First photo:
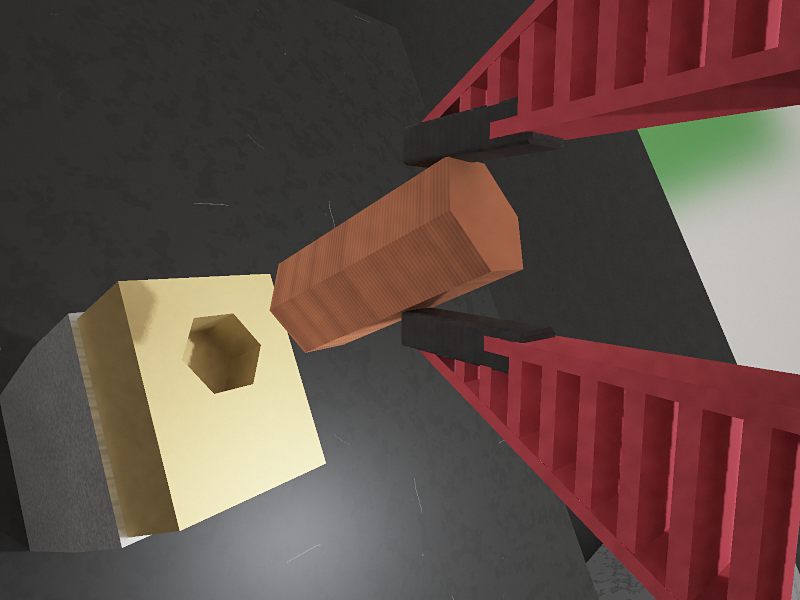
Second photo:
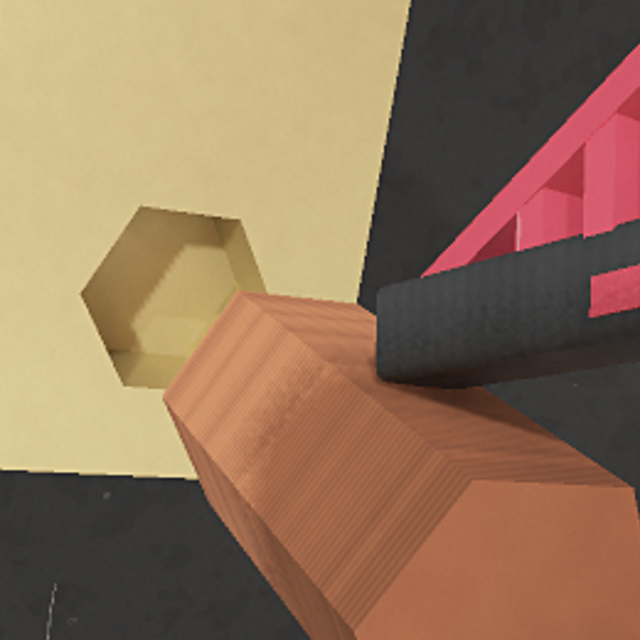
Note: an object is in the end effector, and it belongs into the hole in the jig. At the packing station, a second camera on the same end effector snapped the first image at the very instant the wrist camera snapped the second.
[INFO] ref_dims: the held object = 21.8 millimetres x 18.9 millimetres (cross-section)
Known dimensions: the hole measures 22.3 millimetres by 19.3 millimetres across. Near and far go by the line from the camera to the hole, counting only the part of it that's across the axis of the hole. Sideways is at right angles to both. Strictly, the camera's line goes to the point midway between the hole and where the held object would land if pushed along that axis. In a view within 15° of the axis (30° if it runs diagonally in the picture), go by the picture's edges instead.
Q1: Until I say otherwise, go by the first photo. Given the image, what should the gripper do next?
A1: It's lined up and straight, so slide it straight in.
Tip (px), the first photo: [312, 305]
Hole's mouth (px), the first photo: [224, 351]
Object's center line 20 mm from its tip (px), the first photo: [379, 270]
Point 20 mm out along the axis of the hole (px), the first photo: [269, 327]
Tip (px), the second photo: [281, 405]
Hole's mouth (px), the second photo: [181, 304]
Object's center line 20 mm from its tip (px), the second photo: [367, 487]
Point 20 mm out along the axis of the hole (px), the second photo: [233, 356]
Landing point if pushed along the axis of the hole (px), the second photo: [179, 304]
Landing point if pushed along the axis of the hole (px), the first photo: [224, 351]
